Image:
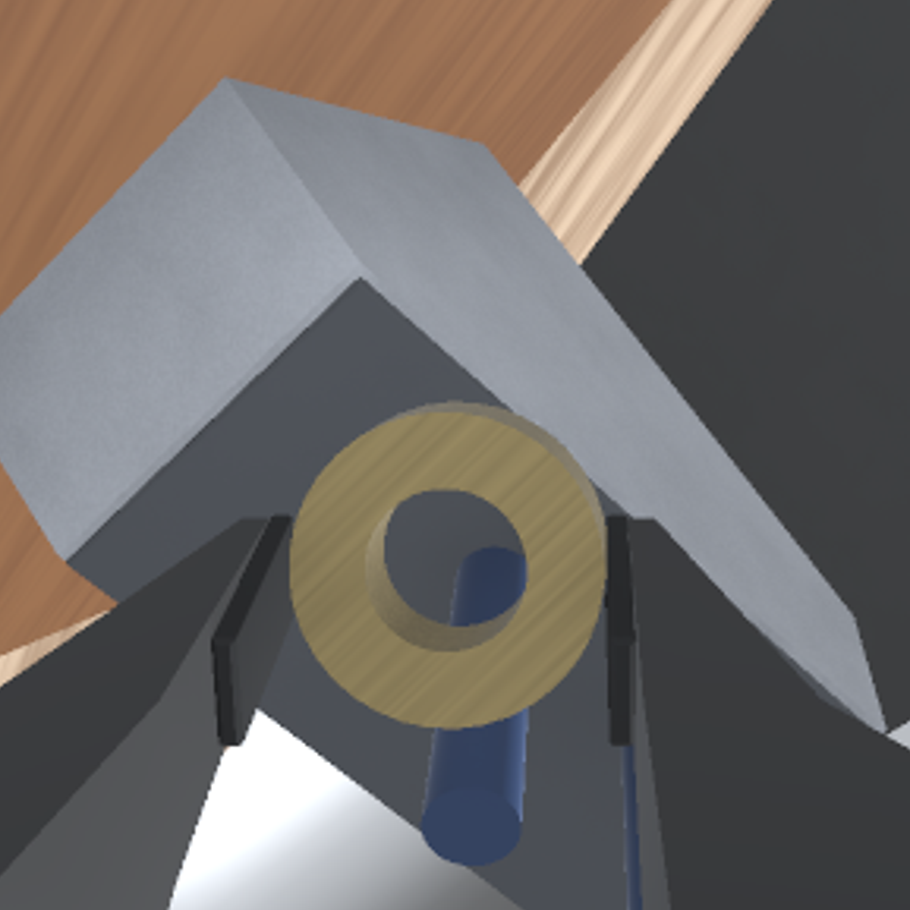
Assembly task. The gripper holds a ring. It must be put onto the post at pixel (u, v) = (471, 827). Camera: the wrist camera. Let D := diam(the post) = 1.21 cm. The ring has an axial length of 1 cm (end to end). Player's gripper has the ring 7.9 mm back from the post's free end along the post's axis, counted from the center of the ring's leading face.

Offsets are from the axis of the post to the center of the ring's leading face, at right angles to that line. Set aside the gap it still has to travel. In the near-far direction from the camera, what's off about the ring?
It's too near the camera.

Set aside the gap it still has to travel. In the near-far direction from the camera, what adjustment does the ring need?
Move it farther from the camera.

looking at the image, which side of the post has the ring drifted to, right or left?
left

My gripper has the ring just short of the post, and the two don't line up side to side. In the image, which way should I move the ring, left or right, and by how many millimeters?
Right, 4.8 mm

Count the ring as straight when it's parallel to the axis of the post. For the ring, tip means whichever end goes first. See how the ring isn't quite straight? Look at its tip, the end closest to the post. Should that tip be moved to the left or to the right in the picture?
Left

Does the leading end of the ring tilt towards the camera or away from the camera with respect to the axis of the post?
away

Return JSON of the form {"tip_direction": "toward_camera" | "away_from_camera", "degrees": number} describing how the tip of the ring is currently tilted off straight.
{"tip_direction": "away_from_camera", "degrees": 21}

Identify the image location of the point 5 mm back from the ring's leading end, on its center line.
(452, 560)

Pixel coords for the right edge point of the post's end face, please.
(521, 832)

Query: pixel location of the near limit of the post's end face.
(475, 788)

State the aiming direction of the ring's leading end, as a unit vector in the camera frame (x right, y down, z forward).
[0.06, -0.02, 1.00]

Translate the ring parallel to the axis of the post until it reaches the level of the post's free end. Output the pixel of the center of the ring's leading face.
(465, 509)

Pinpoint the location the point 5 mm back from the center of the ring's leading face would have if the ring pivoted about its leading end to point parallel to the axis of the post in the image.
(455, 577)
